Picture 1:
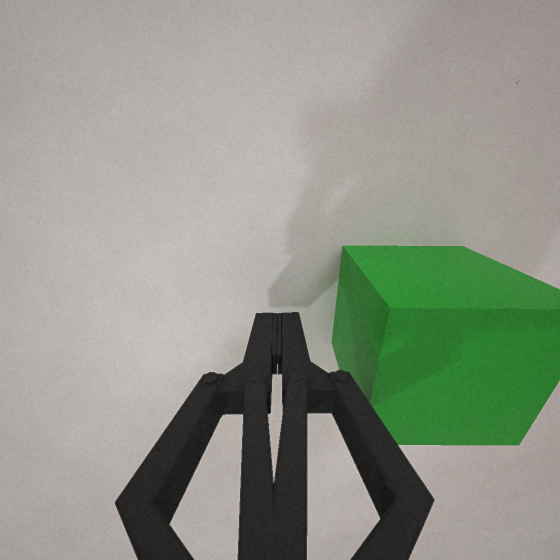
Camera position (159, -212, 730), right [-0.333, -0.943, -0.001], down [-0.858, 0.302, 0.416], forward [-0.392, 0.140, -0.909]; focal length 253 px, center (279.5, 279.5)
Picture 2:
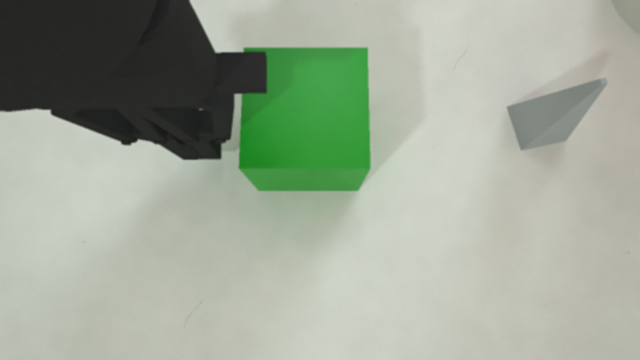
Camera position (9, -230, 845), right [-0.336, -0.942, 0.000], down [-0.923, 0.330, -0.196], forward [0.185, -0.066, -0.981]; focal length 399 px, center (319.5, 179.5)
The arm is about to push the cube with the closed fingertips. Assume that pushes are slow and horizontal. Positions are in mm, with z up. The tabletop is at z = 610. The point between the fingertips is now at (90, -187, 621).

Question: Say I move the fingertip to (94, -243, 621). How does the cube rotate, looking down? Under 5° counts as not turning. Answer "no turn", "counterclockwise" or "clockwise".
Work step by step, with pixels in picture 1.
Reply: The push goes from (277, 321) to (385, 282).
In picture 1, it goes mostly right.
The center of mass is at (418, 332). Projected to the push's height, it's at (400, 309).
The push's line passes above the center of mass.
Pushing right, above the center of mass, turns it clockwise.
Answer: clockwise

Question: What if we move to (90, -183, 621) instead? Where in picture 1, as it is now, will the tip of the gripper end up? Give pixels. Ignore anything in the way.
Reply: (270, 324)

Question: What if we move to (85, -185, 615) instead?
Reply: (278, 324)
